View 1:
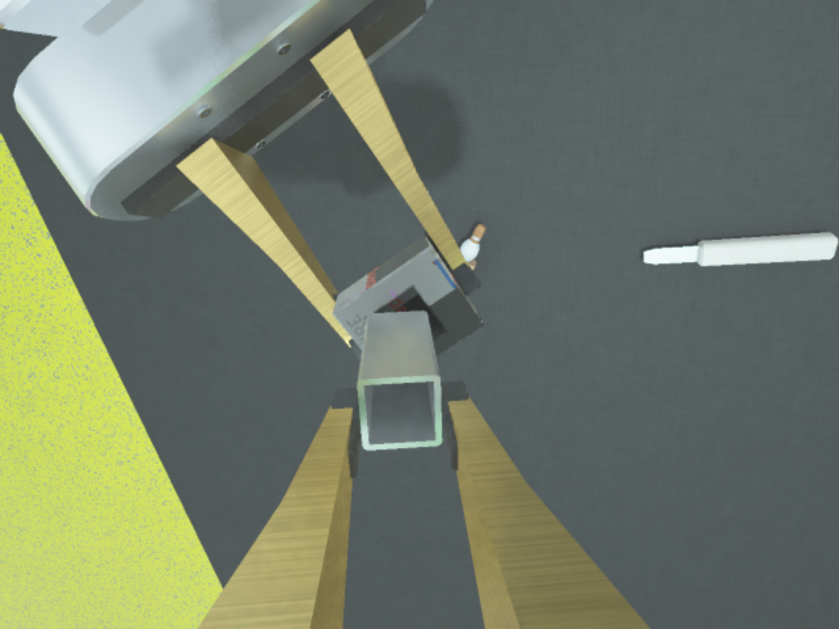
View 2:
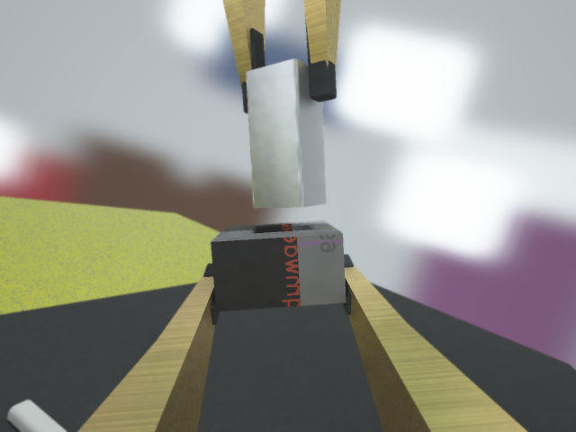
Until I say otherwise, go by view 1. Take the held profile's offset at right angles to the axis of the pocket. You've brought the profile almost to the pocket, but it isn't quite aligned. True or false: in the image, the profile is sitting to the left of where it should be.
True

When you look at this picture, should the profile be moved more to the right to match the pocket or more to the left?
right

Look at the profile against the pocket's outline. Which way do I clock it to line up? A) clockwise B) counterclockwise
B

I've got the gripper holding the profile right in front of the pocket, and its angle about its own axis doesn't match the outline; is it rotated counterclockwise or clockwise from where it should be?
It's rotated 32° clockwise from where it should be.

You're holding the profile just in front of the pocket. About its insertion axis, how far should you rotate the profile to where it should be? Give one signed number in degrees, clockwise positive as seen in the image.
-32°

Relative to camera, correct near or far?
Near
